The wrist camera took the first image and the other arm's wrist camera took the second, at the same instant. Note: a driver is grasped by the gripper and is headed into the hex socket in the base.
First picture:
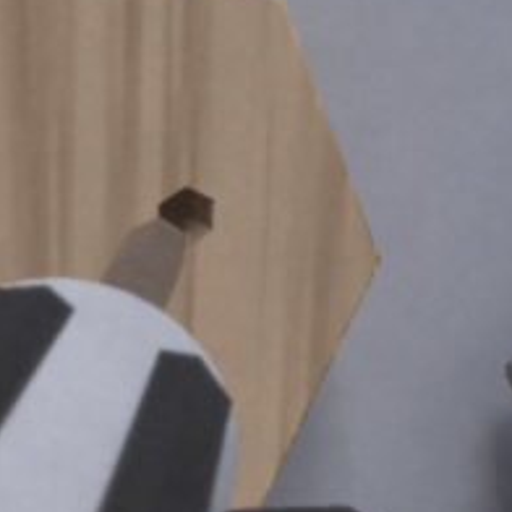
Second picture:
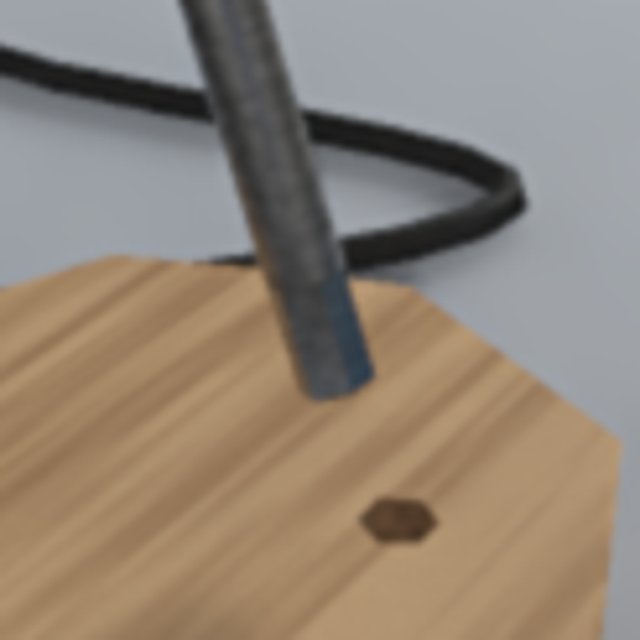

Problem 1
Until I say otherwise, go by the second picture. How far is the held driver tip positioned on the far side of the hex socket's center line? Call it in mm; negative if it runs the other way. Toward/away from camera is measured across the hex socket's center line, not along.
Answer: 3.1
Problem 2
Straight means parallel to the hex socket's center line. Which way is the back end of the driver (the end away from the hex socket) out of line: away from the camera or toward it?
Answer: Away from the camera
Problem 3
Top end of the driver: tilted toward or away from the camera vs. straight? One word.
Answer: away
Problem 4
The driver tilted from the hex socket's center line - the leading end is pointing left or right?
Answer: Right
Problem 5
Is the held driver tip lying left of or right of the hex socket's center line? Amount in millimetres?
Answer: Left, 5.4 mm
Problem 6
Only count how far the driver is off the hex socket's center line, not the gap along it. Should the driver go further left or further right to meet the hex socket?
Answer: right
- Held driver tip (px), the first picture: (156, 246)
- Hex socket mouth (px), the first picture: (185, 217)
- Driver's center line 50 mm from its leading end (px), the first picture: (86, 385)
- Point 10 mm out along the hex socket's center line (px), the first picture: (213, 237)
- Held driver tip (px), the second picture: (338, 389)
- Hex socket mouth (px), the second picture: (398, 520)
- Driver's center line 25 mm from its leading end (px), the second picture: (252, 98)
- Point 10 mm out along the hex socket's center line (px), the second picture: (404, 422)
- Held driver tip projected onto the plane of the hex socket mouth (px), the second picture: (335, 496)
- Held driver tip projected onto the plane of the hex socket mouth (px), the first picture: (129, 224)
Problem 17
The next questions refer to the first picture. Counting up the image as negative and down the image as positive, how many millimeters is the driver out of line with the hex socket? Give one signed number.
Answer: +0.8 mm
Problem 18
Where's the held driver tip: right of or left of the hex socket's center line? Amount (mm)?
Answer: Left, 6.2 mm
